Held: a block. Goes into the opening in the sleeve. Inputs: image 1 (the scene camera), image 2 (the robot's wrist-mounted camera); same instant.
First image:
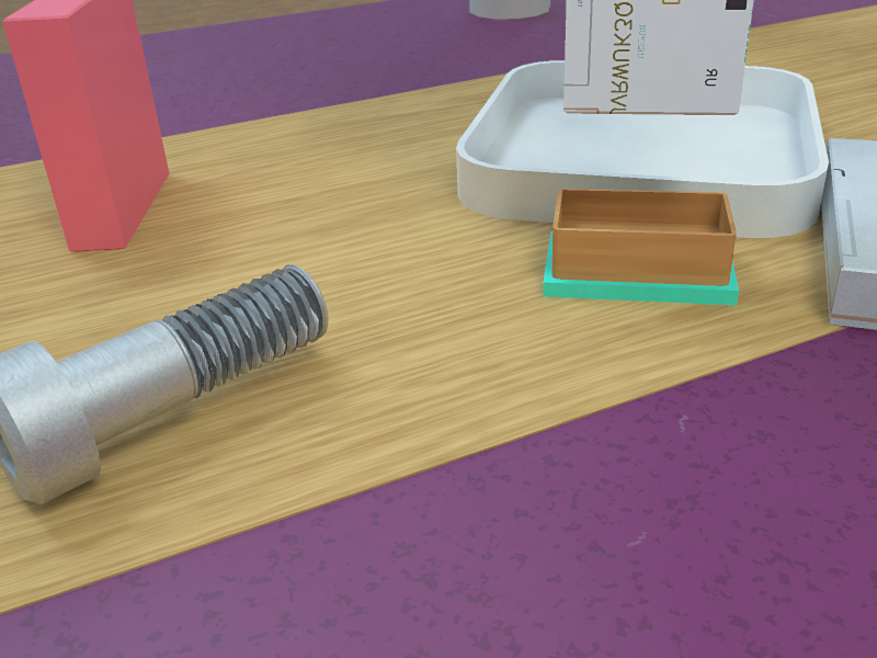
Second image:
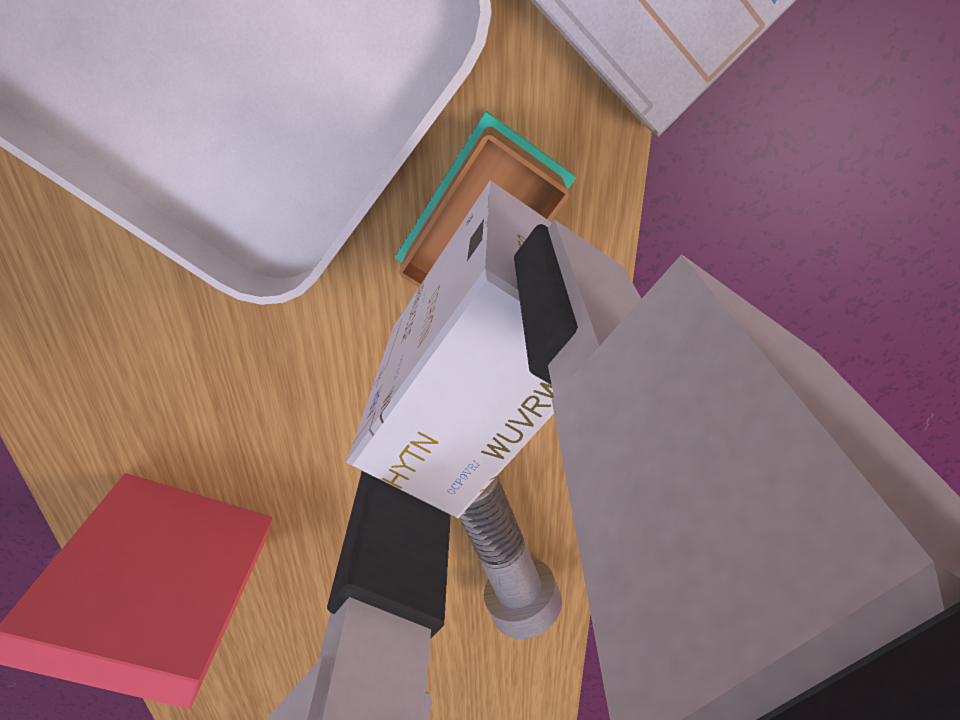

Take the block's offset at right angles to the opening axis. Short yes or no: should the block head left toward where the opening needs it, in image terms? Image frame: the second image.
Yes
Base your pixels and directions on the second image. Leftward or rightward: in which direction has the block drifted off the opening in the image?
Rightward
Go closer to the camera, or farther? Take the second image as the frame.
Closer.
